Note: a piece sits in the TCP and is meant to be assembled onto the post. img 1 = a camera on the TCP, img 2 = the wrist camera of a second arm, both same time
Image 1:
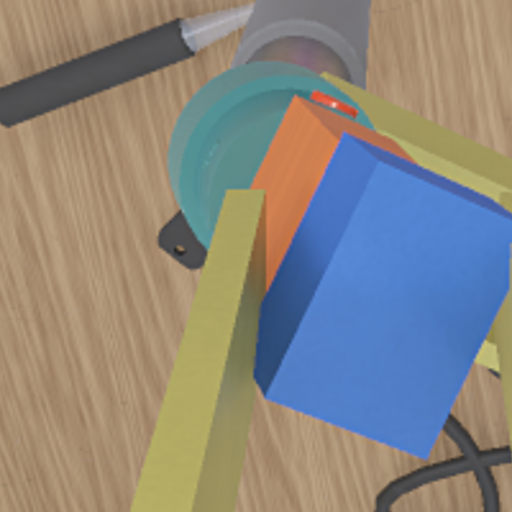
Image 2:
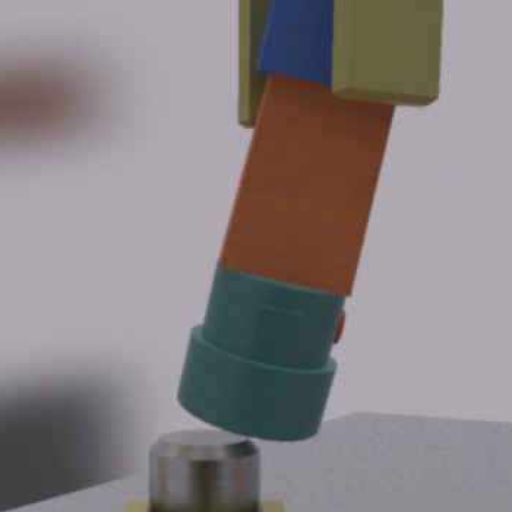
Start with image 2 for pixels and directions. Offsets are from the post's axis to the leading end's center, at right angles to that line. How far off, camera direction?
4 mm too far from the camera.
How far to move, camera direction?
4 mm toward the camera.
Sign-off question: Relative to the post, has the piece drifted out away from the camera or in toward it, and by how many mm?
Out away from the camera, 4 mm
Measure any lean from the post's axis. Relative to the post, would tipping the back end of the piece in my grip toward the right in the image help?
No
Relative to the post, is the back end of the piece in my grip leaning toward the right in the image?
Yes
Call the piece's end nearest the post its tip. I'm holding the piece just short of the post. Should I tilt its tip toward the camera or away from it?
Toward the camera.
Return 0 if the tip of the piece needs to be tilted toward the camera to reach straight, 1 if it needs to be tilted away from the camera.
0
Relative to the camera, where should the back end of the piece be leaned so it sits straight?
Away from the camera
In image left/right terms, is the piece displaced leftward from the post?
No
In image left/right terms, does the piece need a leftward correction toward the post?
Yes
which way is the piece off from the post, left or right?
right
